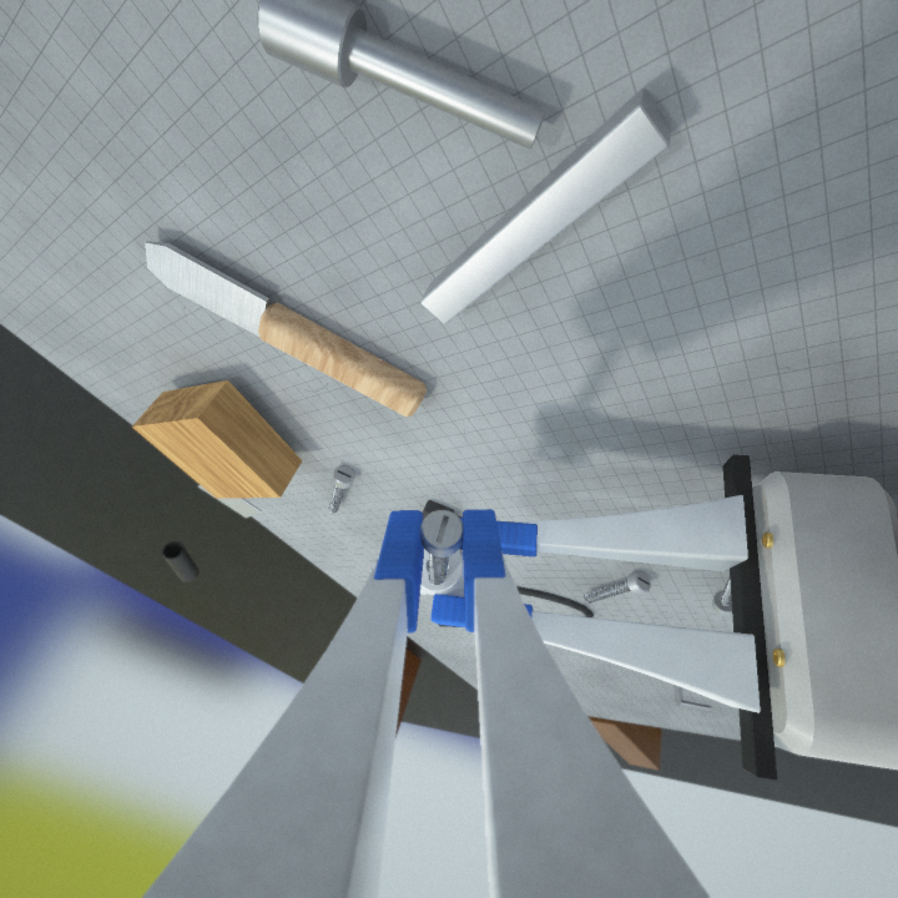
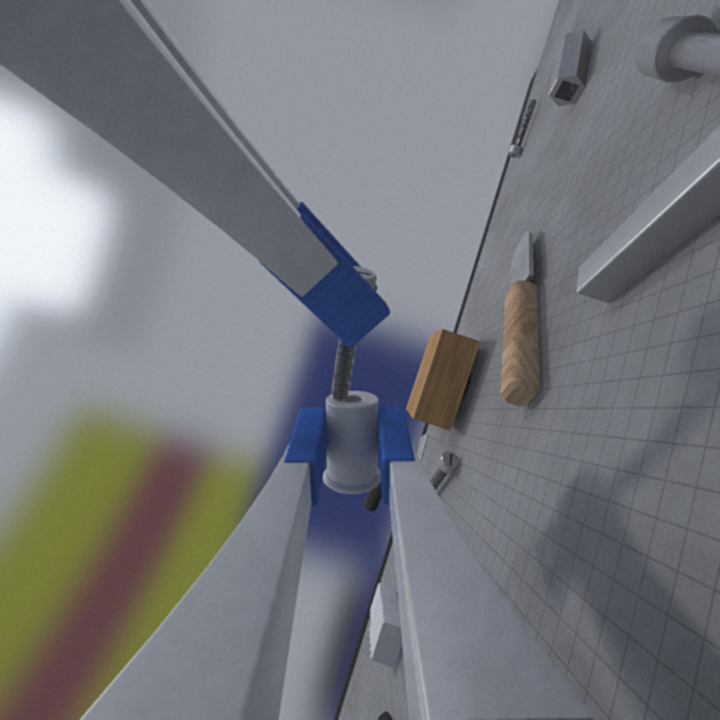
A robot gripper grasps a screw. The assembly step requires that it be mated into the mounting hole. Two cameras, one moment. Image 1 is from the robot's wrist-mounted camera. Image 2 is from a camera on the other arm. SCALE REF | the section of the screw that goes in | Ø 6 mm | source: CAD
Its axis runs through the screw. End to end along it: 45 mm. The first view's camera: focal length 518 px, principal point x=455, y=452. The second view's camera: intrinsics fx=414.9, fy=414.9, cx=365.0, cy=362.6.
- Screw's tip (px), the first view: x=436, y=577
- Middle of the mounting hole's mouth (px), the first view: x=437, y=564
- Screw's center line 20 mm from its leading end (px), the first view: x=439, y=558
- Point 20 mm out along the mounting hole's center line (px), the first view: x=418, y=551
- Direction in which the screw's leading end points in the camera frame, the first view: [-0.07, 0.49, 0.87]
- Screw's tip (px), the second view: x=339, y=396
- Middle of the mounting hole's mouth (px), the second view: x=352, y=398
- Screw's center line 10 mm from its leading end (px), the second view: x=342, y=372
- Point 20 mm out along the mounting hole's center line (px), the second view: x=352, y=341
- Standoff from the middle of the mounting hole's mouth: 1 mm
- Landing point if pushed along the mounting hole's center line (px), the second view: x=339, y=399
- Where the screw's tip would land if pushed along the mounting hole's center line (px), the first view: x=437, y=577

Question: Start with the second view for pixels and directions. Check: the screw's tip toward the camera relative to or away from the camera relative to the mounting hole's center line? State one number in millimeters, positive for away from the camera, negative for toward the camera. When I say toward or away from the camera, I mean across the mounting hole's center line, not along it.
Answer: -1

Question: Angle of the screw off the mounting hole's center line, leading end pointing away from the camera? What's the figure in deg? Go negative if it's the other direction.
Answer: 17.8

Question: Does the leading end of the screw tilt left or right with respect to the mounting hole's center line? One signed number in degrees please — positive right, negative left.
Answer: -7.5

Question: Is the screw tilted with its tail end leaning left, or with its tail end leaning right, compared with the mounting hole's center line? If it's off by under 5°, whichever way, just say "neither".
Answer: Right

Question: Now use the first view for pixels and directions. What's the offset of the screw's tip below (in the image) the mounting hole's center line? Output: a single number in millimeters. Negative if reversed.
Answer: 4

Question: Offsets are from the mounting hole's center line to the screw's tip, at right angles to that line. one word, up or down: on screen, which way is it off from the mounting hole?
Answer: down

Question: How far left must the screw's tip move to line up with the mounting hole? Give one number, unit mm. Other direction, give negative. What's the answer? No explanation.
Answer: 0
